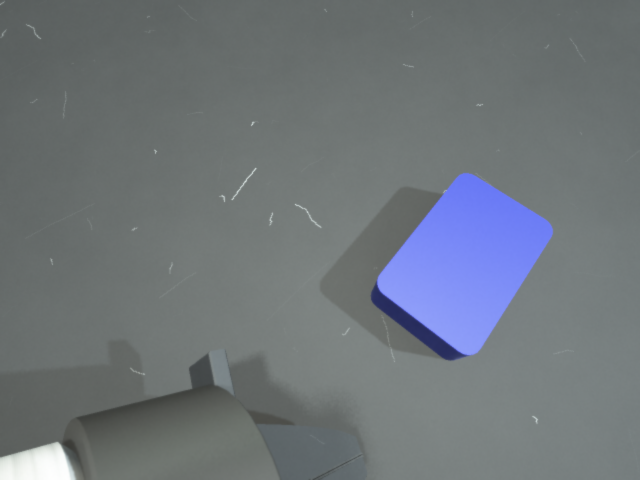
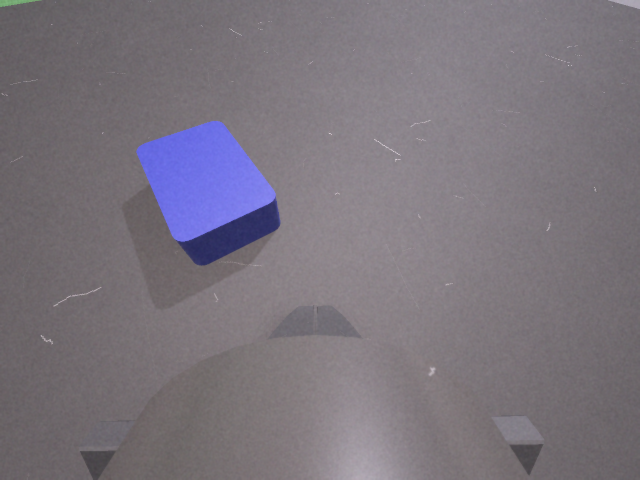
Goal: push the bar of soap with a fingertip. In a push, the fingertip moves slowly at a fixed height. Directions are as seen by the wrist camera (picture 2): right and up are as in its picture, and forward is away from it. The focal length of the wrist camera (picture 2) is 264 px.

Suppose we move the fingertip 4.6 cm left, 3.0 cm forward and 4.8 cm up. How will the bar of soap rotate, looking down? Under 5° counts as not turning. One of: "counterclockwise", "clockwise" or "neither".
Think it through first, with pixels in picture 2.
The push goes from [315, 324] to [225, 209].
In picture 2, it goes mostly up.
The center of mass is at [209, 186]. Projected to the push's height, it's at [207, 181].
The push's line passes through the center of mass.
Pushing up, through the center of mass, slides it with almost no turn.
Answer: neither

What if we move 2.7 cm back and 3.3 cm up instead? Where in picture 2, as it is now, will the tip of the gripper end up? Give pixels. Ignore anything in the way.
[313, 238]

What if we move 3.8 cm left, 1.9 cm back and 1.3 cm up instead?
[195, 300]
